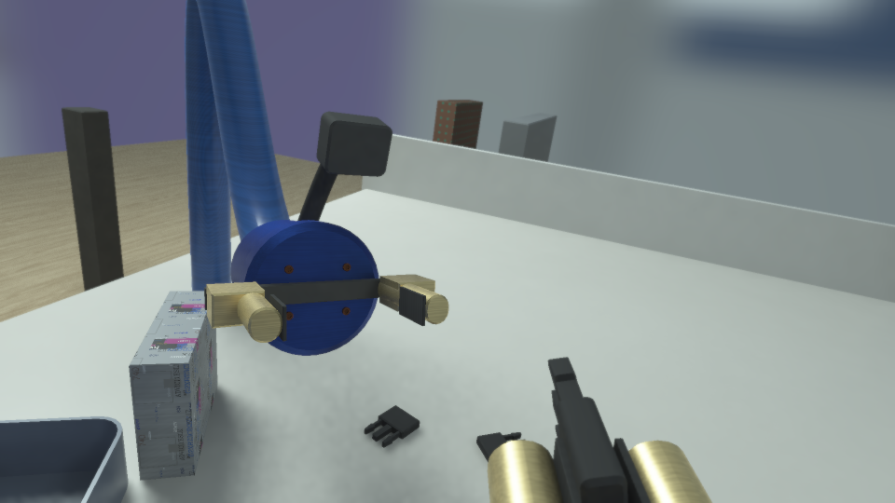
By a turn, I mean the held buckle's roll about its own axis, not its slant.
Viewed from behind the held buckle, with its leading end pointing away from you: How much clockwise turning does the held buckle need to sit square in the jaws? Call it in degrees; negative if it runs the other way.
10
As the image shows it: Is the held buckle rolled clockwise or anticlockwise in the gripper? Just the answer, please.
anticlockwise
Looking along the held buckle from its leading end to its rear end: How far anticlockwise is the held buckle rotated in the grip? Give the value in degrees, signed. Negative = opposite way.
-10
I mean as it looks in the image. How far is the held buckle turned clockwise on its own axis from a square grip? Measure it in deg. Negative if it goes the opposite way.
-10
